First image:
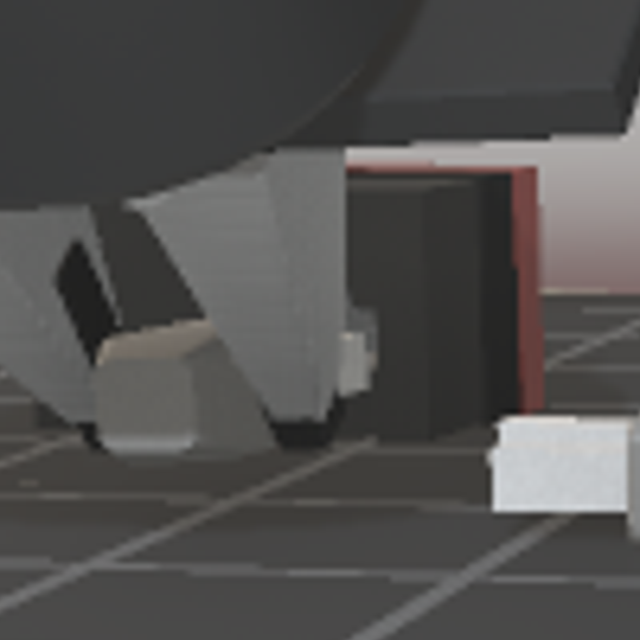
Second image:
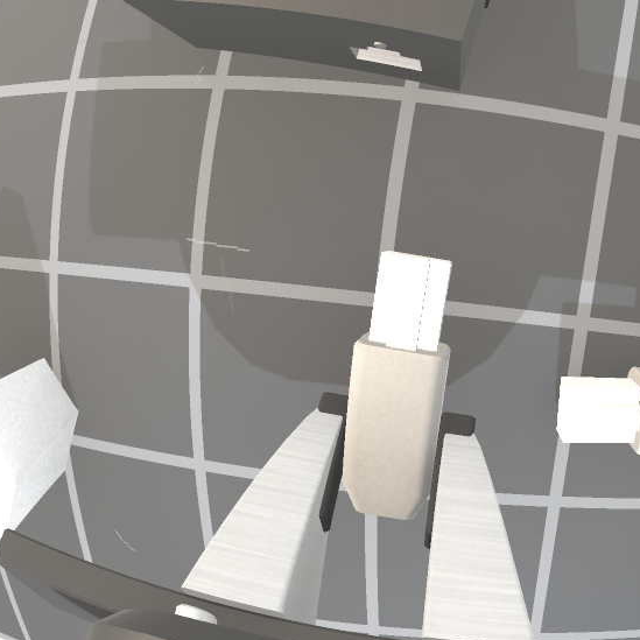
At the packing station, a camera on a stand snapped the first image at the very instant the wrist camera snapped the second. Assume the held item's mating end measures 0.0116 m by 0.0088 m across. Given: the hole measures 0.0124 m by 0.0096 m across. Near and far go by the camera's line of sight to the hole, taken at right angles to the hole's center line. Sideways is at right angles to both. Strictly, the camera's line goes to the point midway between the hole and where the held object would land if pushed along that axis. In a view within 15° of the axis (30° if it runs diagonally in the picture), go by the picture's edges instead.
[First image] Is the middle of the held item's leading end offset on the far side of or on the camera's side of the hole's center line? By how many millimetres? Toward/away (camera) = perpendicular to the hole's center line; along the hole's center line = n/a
Camera's side, 13.8 mm
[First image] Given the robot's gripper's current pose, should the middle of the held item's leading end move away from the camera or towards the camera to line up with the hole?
Away
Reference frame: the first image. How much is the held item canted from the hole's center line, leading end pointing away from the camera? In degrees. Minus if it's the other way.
3
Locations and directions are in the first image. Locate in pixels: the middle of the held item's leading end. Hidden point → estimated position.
(321, 361)
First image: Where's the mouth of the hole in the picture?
(332, 337)
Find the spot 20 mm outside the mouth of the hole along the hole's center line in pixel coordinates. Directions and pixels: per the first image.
(261, 355)
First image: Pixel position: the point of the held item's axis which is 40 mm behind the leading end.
(170, 398)
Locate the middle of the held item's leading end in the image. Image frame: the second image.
(418, 256)
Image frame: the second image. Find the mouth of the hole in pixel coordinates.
(386, 59)
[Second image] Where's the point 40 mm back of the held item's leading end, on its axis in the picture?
(389, 476)
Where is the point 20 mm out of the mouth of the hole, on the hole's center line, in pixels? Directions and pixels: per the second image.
(356, 170)
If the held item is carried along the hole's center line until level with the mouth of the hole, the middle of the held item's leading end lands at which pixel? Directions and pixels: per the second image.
(464, 73)
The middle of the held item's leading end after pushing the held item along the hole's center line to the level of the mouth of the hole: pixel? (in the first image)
(432, 330)
